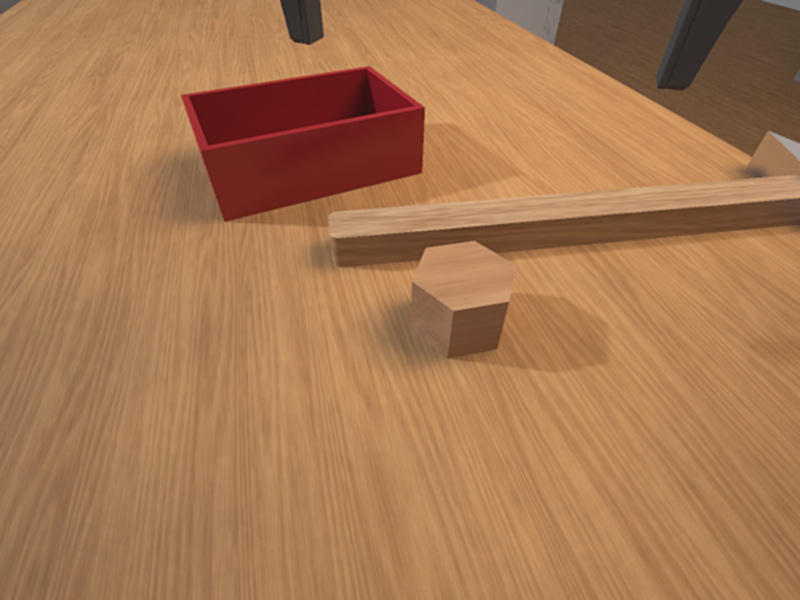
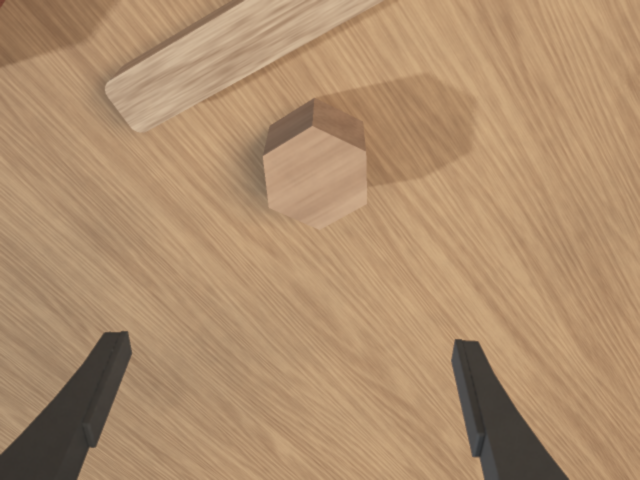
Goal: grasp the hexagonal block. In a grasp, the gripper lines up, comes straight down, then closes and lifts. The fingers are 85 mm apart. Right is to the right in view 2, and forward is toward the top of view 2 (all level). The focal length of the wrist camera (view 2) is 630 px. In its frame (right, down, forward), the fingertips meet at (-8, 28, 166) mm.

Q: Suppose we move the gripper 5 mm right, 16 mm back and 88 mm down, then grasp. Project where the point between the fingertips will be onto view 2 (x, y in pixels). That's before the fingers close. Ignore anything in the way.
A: (318, 222)

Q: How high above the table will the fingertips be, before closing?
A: 15 mm

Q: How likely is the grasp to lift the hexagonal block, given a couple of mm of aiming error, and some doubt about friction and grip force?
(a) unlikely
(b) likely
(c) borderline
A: a
